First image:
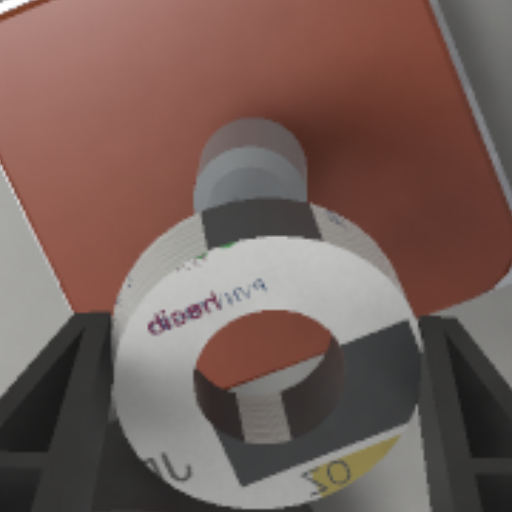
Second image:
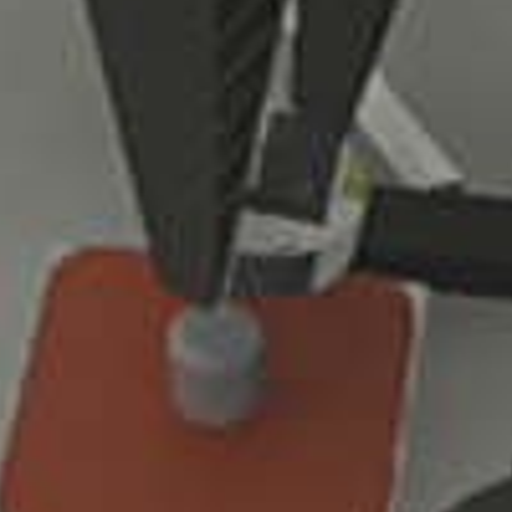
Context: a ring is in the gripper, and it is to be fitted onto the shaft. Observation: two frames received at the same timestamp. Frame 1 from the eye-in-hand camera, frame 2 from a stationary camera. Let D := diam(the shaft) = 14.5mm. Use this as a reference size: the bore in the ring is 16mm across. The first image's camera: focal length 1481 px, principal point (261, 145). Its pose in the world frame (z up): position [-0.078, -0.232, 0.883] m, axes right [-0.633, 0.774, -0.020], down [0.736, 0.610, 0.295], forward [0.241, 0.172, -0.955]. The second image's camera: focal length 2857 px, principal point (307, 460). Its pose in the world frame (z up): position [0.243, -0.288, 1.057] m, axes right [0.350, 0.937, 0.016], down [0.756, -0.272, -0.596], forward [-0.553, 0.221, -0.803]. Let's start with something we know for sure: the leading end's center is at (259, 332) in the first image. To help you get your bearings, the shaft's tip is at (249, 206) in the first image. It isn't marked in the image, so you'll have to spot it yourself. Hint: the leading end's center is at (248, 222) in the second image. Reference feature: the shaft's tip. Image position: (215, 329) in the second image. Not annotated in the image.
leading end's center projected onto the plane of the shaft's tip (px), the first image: (263, 244)
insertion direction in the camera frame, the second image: [-0.02, 0.60, 0.80]
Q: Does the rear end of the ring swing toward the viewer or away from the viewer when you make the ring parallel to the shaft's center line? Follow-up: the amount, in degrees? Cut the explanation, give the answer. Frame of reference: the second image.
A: toward, 4 deg
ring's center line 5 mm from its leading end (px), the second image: (253, 199)
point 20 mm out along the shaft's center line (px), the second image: (213, 245)
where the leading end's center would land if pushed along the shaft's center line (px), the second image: (248, 334)
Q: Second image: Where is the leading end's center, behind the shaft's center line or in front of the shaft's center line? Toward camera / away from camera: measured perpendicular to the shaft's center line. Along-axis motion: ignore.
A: in front
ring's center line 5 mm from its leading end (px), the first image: (264, 355)
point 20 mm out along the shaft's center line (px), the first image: (244, 266)
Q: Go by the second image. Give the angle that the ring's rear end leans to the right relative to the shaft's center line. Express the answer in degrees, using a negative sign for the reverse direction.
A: 8
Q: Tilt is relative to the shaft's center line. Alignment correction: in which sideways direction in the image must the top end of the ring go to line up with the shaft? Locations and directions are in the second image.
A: Left
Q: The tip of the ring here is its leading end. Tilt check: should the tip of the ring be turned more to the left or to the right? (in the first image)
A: right
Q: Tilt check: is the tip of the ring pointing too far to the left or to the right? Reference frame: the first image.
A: left
